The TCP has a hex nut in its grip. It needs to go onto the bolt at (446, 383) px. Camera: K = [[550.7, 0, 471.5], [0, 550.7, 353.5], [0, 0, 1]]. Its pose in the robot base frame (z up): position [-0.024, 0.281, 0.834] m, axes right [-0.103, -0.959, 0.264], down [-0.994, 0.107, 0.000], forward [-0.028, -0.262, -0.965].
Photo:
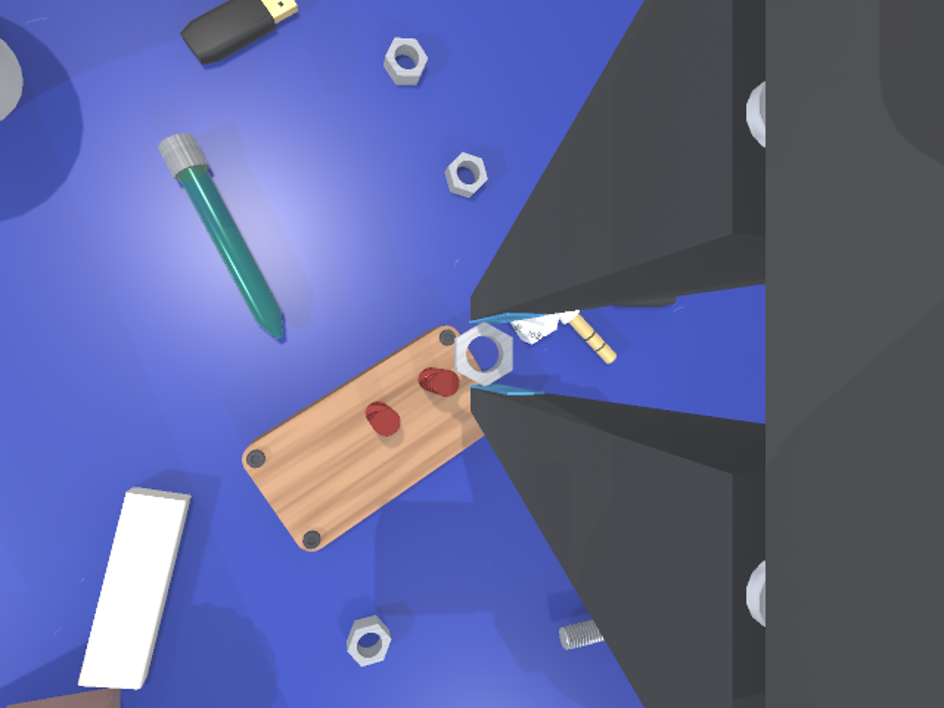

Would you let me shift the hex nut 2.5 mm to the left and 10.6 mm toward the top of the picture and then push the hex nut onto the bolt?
Not yet. That move goes the wrong way. Tilt the hex nut's tail end 9° to the right, pivoting on its leading end. Shift the hex nut 2.5 mm to the left and 10.6 mm toward the bottom of the picture. Then push it straight on.
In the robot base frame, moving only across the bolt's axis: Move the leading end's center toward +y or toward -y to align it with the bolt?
+y
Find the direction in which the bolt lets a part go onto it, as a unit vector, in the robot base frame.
[0.00, 0.00, -1.00]
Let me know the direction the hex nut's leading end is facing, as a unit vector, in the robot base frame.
[0.00, -0.16, -0.99]
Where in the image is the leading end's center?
x=481, y=353
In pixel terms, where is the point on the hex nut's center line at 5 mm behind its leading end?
x=483, y=354
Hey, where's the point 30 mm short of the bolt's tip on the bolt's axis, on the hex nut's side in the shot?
x=468, y=388
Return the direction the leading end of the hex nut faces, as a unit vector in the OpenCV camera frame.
[-0.11, -0.01, 0.99]
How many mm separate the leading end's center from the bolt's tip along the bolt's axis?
Unclear from nearly end-on: probably 32 to 53 mm. A look from the side would settle it.
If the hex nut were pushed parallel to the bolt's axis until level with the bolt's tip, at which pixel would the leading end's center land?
x=453, y=353
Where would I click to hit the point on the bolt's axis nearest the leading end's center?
x=472, y=389
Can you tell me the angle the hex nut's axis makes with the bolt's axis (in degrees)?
9
